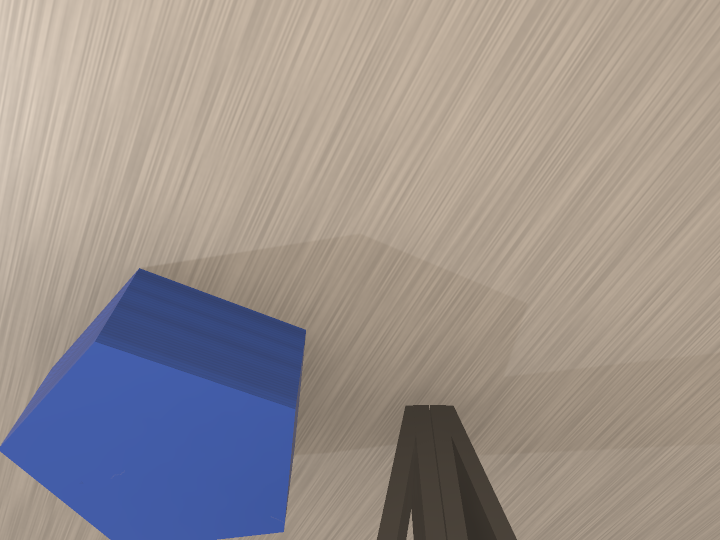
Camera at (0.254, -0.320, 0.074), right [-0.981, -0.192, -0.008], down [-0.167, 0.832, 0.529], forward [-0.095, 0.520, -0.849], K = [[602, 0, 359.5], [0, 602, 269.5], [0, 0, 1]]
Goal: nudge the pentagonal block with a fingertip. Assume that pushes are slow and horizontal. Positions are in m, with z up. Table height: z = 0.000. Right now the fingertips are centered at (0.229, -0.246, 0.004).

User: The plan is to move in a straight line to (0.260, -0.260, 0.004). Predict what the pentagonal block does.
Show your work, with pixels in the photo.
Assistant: The push goes from (426, 442) to (250, 352).
In the photo, it goes mostly left.
The center of mass is at (176, 419). Projected to the push's height, it's at (184, 399).
The push's line passes above the center of mass.
Pushing left, above the center of mass, turns it counterclockwise.
Answer: It slides, and turns counterclockwise by about 20° (seen from above).

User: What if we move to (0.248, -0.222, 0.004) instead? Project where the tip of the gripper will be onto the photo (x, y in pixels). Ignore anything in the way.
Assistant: (295, 517)
